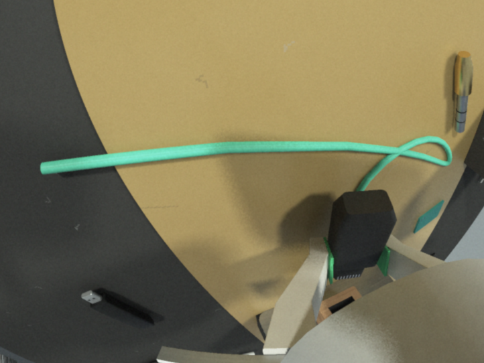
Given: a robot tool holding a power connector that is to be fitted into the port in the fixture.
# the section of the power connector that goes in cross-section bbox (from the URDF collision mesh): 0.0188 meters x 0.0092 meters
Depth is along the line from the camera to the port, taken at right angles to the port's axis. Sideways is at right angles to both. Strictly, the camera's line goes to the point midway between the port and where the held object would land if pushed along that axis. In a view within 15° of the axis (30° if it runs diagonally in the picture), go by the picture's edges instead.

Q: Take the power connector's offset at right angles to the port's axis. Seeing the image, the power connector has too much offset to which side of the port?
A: The left

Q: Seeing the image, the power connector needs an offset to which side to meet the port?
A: The right

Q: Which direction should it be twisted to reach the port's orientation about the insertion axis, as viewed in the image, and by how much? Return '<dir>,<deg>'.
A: counterclockwise,22

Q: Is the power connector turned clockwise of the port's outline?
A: Yes.

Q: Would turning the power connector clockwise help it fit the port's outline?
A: No.

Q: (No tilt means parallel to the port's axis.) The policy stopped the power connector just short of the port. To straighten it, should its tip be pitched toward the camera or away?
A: Its tip should be pitched toward the camera.

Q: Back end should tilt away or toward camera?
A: away

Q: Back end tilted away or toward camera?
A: toward

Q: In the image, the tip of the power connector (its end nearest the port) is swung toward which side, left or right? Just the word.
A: right

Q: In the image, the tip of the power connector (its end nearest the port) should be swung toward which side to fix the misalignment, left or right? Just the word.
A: left
